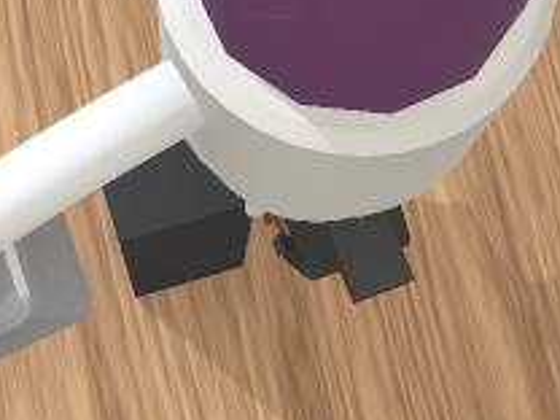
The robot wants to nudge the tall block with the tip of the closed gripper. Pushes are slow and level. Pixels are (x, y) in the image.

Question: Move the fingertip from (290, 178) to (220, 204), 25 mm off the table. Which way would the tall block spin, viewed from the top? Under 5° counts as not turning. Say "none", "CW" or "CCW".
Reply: none
